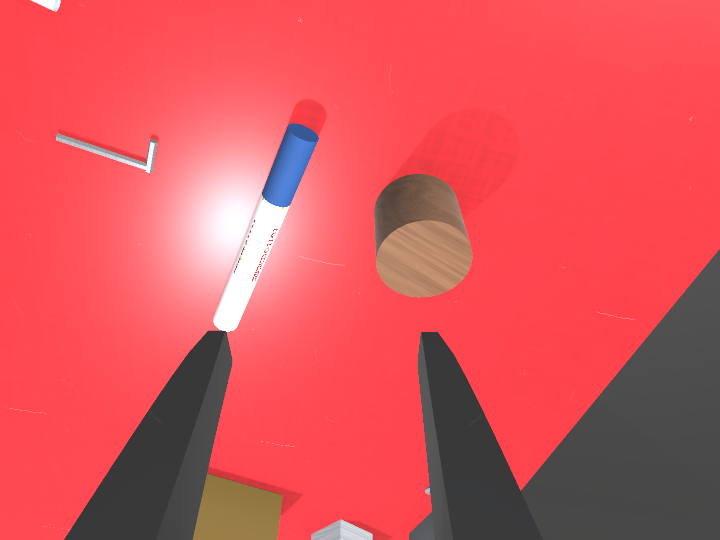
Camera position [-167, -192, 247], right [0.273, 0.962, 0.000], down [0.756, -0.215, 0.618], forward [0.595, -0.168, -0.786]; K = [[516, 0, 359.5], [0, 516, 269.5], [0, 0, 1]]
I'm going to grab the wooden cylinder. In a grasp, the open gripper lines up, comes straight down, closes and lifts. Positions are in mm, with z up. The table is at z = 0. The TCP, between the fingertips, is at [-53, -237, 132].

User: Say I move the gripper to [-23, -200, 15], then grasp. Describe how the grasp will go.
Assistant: It's held firmly, and lifts cleanly.

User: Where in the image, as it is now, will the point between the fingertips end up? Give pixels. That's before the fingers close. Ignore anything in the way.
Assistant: [421, 207]

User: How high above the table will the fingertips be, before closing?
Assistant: 15 mm
